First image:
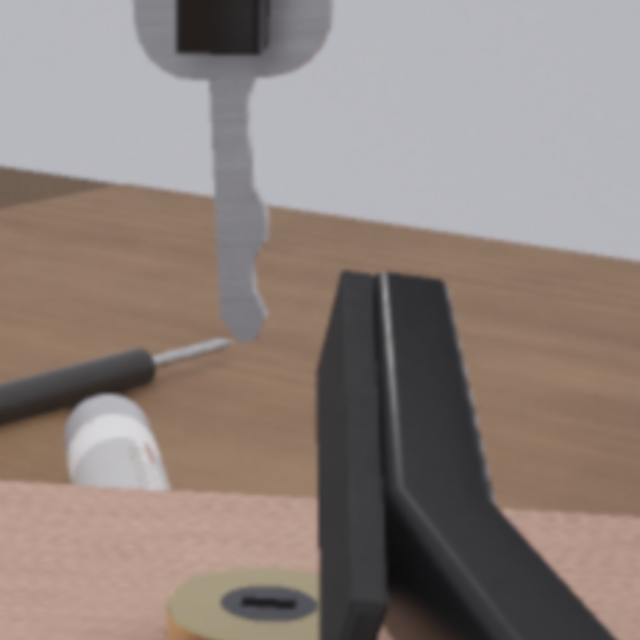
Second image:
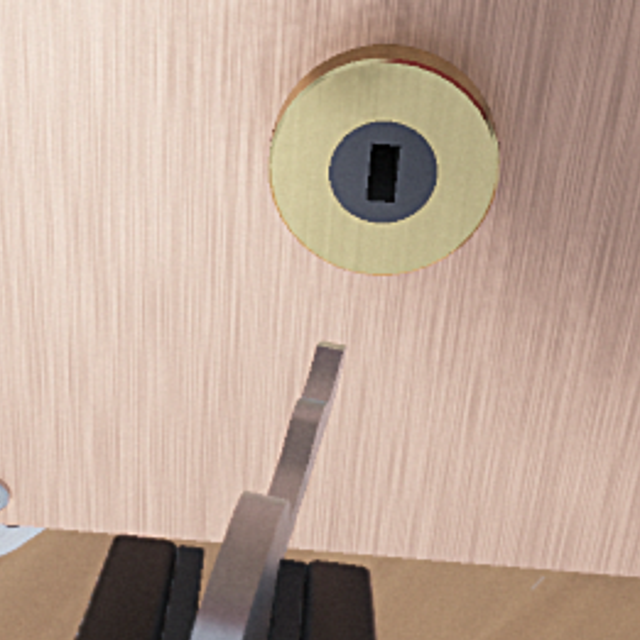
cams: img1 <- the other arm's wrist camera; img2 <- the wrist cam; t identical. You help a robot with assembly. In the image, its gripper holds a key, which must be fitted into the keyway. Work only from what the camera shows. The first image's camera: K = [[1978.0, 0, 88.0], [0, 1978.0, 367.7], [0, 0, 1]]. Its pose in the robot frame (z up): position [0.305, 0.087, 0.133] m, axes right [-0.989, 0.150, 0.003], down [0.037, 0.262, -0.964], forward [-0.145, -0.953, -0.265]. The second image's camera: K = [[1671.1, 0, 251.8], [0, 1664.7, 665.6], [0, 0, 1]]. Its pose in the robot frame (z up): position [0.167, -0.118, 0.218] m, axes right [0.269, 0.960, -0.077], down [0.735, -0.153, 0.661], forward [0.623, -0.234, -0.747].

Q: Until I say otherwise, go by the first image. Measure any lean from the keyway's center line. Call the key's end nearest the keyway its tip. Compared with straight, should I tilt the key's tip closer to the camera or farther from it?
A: Farther from the camera.
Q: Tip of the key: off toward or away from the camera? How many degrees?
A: Toward, 9°
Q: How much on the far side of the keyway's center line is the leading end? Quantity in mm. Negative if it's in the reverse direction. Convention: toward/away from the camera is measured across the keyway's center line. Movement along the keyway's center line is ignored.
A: 4
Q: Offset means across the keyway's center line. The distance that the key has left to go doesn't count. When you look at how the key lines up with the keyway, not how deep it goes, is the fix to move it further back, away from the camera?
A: No
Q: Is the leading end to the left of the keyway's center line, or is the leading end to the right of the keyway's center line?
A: Left
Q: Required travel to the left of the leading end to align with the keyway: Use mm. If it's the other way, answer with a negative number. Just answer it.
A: -3
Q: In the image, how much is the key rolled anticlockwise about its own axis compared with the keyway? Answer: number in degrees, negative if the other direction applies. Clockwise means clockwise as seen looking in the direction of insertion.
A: -4
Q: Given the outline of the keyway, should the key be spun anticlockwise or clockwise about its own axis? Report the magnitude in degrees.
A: 4° anticlockwise
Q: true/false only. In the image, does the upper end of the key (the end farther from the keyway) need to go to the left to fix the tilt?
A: false
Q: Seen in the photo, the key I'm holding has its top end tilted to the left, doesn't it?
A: Yes
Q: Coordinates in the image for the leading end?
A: [248, 340]
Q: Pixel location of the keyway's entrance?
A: [268, 603]
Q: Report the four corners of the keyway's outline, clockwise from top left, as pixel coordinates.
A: [242, 597], [297, 600], [295, 610], [240, 606]
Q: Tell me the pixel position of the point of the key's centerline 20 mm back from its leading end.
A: [240, 178]
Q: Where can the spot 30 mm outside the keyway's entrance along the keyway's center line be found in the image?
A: [275, 374]
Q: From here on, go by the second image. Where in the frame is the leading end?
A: [332, 350]
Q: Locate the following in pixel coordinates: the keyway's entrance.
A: [383, 173]
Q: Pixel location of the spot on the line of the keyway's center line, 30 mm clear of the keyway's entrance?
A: [377, 305]
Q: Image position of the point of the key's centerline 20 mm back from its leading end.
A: [291, 475]
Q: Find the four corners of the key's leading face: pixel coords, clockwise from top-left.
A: [320, 340], [347, 345], [344, 361], [318, 355]
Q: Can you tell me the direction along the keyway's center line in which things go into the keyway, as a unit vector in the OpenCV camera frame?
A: [0.08, -0.66, 0.75]
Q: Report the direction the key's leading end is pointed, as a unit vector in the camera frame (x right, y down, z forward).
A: [0.22, -0.70, 0.68]
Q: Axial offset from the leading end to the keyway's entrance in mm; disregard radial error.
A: 33 mm
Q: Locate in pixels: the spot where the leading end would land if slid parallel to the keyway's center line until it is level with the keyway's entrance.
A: [344, 201]
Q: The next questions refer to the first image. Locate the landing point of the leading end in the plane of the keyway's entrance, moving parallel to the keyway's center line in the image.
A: [242, 589]
